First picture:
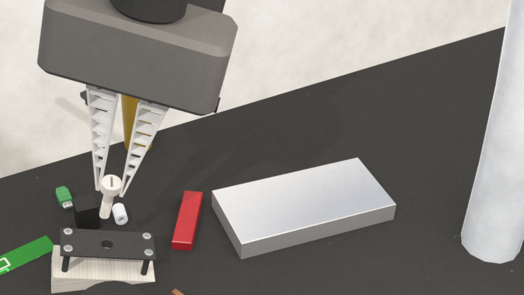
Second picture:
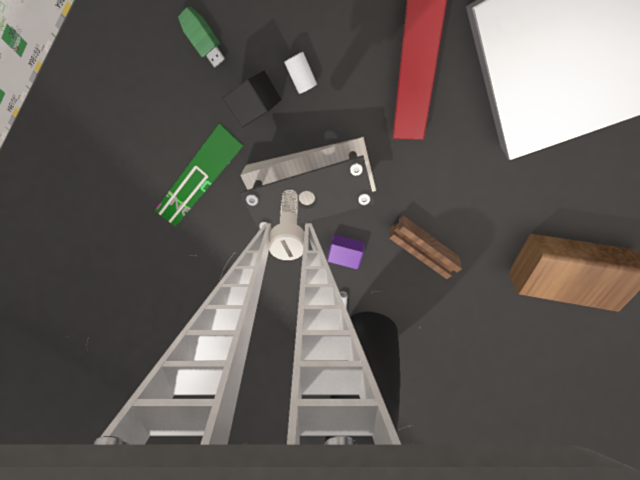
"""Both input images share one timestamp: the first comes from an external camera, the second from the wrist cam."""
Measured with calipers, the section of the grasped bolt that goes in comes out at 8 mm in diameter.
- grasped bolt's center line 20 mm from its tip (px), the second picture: (288,221)
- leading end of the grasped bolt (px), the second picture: (289,195)
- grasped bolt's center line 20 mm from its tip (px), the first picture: (108,198)
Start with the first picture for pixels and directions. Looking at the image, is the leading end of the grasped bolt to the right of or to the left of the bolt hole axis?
left
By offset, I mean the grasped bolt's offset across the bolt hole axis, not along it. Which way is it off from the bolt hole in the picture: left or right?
Left
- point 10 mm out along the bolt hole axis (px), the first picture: (109,233)
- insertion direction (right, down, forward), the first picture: [-0.26, 0.80, 0.55]
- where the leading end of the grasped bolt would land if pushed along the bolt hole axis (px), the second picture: (292,181)
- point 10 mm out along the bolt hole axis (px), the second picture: (306,207)
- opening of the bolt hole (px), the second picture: (306,199)
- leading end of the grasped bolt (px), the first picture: (104,215)
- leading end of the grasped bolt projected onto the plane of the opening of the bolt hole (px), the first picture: (101,231)
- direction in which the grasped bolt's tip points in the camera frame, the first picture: [-0.28, 0.70, 0.66]
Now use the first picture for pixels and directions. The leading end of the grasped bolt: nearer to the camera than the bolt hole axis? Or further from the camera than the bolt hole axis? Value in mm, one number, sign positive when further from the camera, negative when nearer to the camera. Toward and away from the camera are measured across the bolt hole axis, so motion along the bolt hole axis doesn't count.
11
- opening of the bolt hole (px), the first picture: (107,243)
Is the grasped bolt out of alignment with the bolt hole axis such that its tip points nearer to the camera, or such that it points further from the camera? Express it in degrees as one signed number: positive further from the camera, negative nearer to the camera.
9
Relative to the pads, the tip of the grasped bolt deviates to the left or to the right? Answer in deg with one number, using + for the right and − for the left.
-2
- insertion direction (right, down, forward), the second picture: [0.00, -0.56, 0.83]
